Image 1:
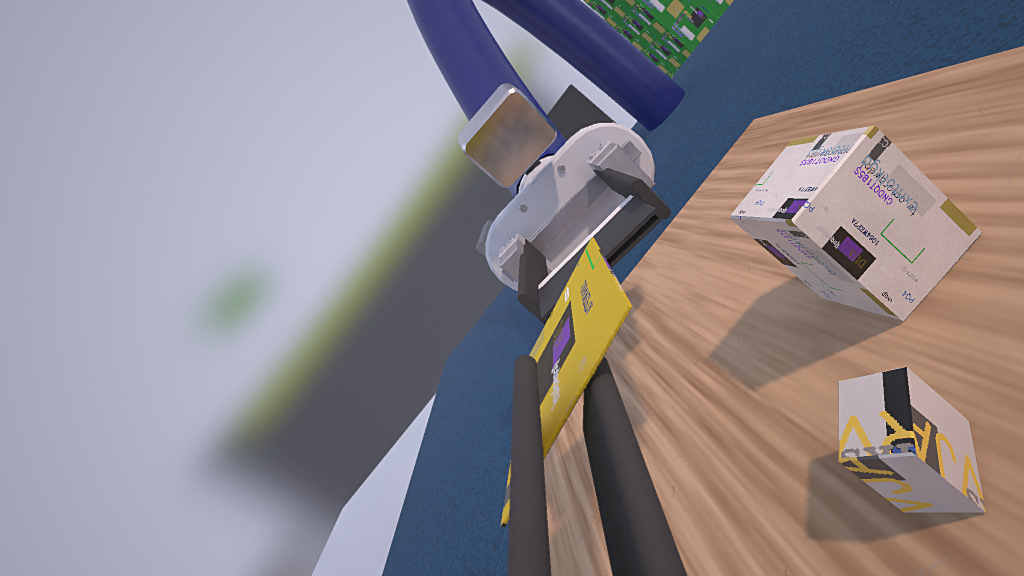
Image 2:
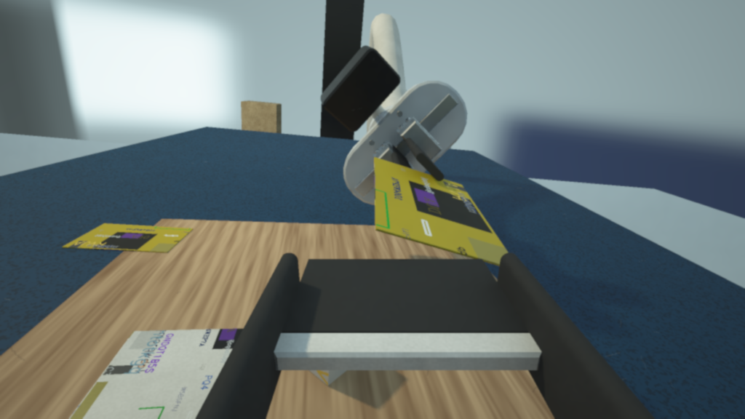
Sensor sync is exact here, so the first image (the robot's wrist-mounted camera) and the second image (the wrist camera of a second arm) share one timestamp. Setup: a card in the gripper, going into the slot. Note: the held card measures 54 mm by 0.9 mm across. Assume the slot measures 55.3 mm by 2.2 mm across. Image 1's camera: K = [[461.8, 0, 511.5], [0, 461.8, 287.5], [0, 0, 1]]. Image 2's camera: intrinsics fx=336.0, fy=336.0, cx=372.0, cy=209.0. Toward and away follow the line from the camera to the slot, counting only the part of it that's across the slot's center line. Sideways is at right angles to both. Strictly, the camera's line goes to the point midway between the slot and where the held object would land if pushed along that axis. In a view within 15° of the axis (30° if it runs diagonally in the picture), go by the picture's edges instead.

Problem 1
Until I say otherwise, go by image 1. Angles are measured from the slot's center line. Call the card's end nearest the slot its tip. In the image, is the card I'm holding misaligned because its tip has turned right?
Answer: Yes

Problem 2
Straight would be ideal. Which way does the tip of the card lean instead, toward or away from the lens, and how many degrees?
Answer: Away from the lens, 4°

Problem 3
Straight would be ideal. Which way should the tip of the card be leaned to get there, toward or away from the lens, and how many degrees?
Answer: Toward the lens, 4°

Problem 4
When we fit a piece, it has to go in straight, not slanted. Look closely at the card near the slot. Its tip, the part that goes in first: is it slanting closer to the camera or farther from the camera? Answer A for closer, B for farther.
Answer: B

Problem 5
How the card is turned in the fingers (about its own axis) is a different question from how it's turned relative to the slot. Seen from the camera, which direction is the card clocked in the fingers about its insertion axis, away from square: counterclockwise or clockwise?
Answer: clockwise

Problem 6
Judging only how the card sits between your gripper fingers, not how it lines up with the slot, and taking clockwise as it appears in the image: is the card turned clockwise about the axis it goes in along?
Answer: Yes

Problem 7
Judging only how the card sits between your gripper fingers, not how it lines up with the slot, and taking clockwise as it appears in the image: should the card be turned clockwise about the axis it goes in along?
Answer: No

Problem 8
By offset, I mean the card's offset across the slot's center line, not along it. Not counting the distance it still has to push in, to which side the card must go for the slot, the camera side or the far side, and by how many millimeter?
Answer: To the camera side, 5.1 mm.

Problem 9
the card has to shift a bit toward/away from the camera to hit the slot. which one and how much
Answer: toward, 5.1 mm

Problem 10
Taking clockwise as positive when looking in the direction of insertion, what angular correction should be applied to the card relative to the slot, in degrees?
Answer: 18°

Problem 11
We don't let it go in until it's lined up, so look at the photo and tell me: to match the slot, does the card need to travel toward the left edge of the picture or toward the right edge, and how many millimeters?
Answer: Toward the right edge, 18.7 mm
